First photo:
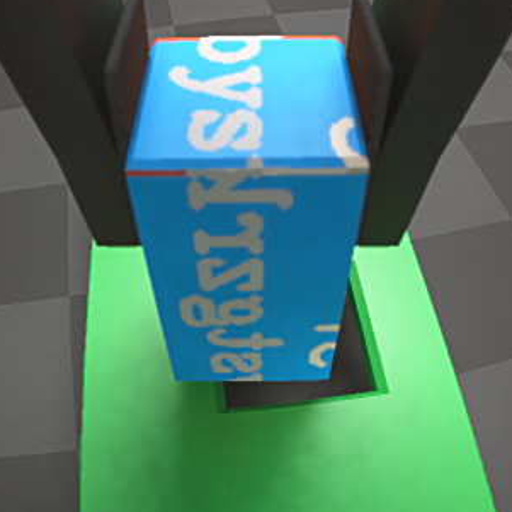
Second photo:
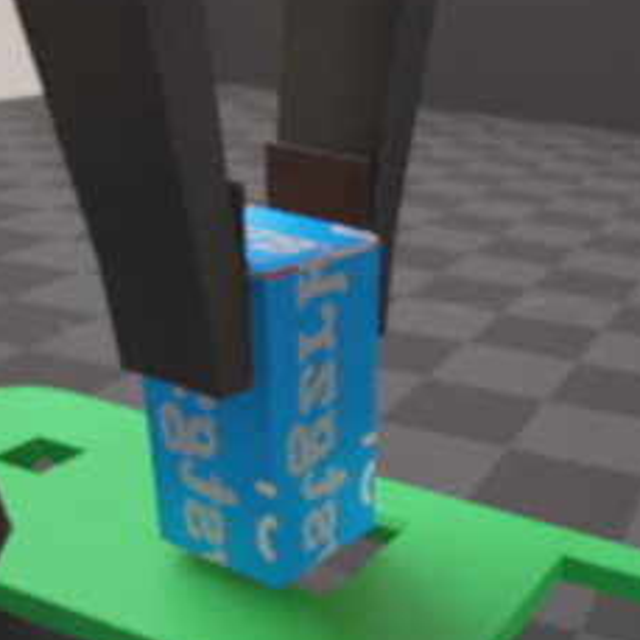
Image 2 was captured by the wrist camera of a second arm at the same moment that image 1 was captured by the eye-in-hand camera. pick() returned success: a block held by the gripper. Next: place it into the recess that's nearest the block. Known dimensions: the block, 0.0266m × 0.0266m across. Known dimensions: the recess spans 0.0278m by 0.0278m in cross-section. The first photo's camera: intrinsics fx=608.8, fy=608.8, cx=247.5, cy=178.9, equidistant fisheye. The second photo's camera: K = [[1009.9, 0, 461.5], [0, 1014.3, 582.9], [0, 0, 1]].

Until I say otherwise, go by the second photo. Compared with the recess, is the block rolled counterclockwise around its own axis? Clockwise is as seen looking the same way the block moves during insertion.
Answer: No
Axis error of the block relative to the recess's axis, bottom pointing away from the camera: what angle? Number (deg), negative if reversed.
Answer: 1
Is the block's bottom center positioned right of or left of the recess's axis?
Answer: Left
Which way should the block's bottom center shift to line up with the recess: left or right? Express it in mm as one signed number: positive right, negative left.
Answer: 5.8
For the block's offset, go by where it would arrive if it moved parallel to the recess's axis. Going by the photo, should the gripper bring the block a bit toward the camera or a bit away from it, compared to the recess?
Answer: A bit away from the camera, 5.3 mm.
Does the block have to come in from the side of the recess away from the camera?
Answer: No
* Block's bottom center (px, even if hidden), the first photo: (251, 319)
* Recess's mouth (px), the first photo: (292, 331)
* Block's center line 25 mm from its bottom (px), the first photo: (249, 233)
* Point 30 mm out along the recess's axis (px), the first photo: (303, 229)
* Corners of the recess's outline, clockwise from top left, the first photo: (213, 278), (348, 266), (379, 387), (225, 405)
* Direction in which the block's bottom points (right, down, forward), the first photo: [0.02, 0.71, 0.71]
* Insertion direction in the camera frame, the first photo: [0.00, 0.71, 0.70]
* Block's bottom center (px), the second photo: (269, 536)
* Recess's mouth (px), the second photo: (301, 535)
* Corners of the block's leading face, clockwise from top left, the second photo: (167, 542), (262, 490), (367, 529), (278, 589)
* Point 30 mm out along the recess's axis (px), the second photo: (299, 379)
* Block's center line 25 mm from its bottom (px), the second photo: (263, 404)
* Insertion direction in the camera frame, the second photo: [-0.07, 0.85, 0.52]
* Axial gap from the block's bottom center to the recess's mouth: 2.9 mm
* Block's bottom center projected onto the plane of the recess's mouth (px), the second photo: (270, 550)
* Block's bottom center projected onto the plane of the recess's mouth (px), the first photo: (251, 327)
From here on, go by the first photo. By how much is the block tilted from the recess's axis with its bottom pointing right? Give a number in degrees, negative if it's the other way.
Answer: 1
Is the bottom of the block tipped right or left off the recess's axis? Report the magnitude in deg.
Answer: 1 degree right
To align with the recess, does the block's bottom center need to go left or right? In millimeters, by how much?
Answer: 7.8 mm right
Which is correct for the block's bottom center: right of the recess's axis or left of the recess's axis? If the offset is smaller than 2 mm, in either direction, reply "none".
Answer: Left
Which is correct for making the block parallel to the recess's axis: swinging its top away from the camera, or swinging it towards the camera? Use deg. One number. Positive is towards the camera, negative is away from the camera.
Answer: 0
